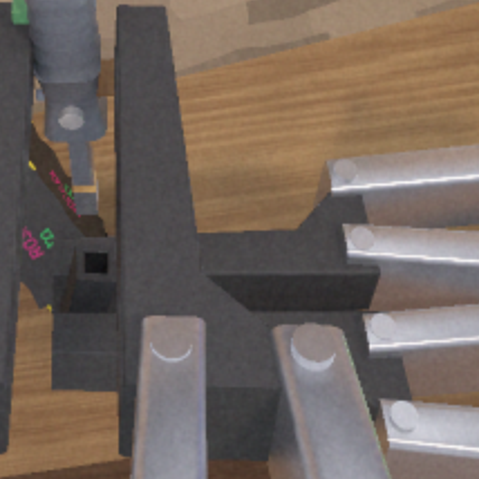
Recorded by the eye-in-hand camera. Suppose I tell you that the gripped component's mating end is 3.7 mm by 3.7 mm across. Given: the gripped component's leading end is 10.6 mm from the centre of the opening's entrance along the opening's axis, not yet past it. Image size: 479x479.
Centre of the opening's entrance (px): (96, 262)
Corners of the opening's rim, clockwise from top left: (84, 250), (107, 252), (108, 273), (85, 271)

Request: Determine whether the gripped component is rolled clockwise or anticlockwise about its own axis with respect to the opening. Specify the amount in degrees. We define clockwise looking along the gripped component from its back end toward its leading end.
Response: Can't tell exactly from this view: somewhere between 16.0° clockwise and 11.0° anticlockwise. I'd look again from closer, or from another side.

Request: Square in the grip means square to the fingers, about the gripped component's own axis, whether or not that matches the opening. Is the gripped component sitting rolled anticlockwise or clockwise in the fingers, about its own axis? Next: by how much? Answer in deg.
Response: Hard to tell from this view: probably between 15.0° clockwise and 13.0° anticlockwise. I'd look again from closer, or from another side.
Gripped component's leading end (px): (88, 209)

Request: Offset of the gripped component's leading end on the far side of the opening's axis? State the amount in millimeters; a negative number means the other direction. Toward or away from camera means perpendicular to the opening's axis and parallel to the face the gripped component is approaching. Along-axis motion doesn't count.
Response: 2

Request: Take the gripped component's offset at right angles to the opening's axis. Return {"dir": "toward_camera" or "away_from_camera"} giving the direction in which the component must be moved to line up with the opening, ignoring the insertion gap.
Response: {"dir": "toward_camera"}

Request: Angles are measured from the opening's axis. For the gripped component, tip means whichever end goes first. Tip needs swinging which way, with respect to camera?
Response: Toward the camera.

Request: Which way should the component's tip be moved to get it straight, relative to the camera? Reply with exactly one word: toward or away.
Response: toward
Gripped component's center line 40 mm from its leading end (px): (67, 52)
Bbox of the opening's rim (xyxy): [84, 250, 108, 273]
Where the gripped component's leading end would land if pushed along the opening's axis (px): (79, 244)

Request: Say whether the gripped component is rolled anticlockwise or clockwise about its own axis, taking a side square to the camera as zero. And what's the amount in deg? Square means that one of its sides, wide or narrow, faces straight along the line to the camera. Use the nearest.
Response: Hard to tell from this view: somewhere between 15.0° clockwise and 13.0° anticlockwise. I'd look again from closer, or from another side.
